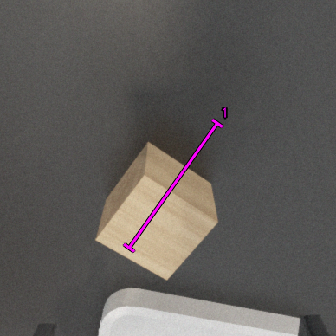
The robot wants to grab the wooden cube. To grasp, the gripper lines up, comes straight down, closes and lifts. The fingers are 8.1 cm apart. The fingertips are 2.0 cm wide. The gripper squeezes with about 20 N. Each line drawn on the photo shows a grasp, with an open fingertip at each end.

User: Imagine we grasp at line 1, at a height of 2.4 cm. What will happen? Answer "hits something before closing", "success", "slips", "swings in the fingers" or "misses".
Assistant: success
